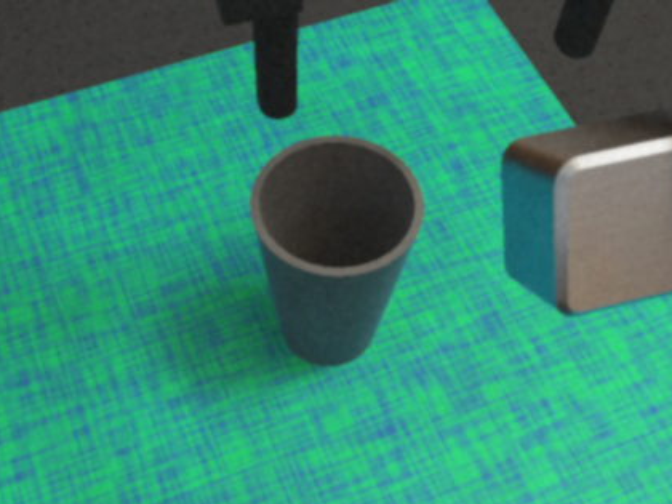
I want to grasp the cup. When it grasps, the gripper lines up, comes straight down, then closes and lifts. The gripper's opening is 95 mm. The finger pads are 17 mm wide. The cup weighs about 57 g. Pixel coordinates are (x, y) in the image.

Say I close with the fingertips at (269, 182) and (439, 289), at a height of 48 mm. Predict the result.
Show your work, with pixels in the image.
Way in: clear.
The fingers overlap it by 47 mm from their tips.
Width at the pads: 61 mm
Once gripped, the pads press on it about 20° from head-on.
Weight: about 57 g
Center of mass: (331, 272), 22 mm horizontally from the middle of where it's gripped
The pads can hold that.
Answer: It's held firmly, and lifts cleanly.
